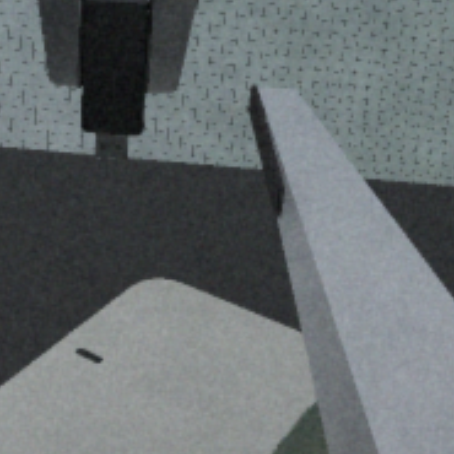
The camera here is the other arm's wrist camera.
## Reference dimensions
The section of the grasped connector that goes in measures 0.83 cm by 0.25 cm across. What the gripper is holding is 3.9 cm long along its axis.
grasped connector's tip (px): [110, 157]
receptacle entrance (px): [89, 355]
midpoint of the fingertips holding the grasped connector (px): [113, 87]
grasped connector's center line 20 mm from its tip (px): [114, 78]
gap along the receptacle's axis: 62.0 mm
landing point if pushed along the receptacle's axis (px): [109, 375]

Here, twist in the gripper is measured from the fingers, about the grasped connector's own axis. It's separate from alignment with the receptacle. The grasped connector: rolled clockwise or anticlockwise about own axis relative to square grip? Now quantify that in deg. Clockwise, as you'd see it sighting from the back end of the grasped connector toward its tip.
Can't tell exactly from this view: somewhere between 10.0 degrees clockwise and 19.0 degrees anticlockwise. I'd look again from closer, or from another side.

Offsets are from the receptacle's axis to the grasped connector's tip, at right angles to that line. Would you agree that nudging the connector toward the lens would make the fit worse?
Yes

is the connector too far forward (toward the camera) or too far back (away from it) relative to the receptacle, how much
too far forward, 8.1 mm

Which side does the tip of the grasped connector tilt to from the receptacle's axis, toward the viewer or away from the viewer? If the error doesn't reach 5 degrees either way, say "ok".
ok

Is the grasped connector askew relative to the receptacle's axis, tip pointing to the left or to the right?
left

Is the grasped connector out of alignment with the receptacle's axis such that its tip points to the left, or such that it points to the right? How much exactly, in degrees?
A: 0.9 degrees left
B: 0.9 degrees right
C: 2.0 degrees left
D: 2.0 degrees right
C

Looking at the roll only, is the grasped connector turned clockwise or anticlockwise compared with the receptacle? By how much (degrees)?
Can't tell exactly from this view: somewhere between 13.0 degrees anticlockwise and 42.0 degrees anticlockwise. I'd look again from closer, or from another side.
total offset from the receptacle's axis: 9.8 mm
